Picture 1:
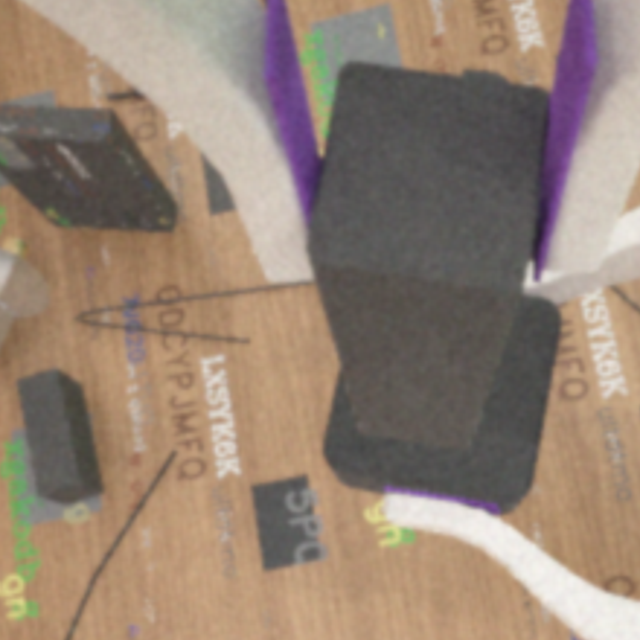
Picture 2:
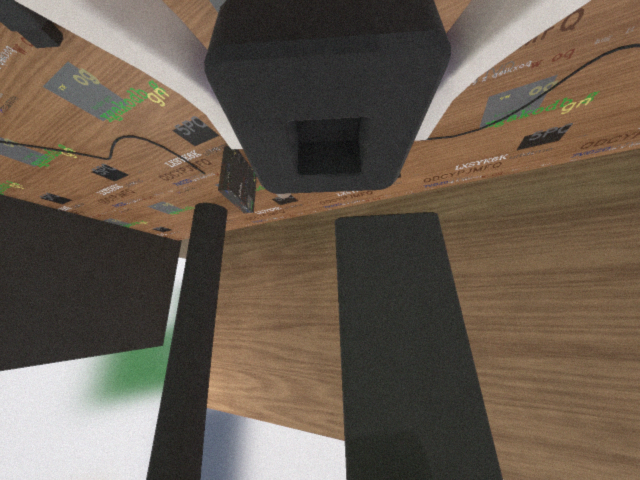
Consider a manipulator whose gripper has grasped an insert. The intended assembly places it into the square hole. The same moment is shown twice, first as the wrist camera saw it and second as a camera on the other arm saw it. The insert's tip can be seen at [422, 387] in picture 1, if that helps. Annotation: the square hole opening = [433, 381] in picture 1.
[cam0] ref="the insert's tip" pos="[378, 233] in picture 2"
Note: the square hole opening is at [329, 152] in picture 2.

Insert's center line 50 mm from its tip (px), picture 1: [428, 239]
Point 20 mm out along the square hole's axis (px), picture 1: [435, 346]
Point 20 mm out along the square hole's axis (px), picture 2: [331, 208]
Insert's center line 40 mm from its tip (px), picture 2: [401, 416]
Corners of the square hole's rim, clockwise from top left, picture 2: [285, 123], [372, 118], [361, 174], [298, 177]
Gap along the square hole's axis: 28 mm
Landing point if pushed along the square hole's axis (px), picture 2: [368, 151]
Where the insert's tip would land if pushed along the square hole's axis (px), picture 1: [421, 429]
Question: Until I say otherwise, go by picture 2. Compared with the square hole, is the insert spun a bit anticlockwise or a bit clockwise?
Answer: anticlockwise
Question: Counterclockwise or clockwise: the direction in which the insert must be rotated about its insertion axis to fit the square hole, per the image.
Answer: clockwise
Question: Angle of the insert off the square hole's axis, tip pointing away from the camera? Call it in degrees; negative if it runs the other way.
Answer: 0.6
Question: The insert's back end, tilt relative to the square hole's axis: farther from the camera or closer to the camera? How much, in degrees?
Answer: Closer, 0.6 degrees
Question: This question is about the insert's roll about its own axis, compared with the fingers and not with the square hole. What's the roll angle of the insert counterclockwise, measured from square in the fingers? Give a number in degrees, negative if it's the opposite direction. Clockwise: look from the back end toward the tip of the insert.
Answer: -9.5
